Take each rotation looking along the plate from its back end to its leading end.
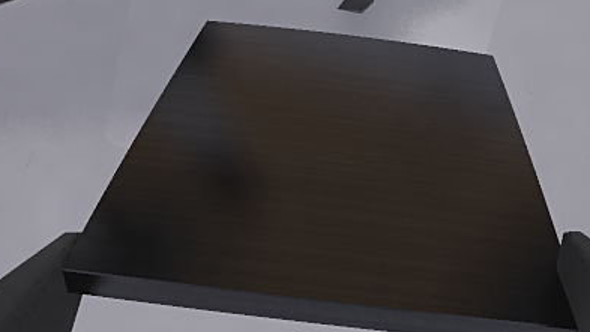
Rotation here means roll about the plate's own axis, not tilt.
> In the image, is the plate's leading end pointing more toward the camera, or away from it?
Away
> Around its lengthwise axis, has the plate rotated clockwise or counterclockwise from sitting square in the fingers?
Clockwise
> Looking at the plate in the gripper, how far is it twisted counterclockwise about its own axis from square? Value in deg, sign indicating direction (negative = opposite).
-6
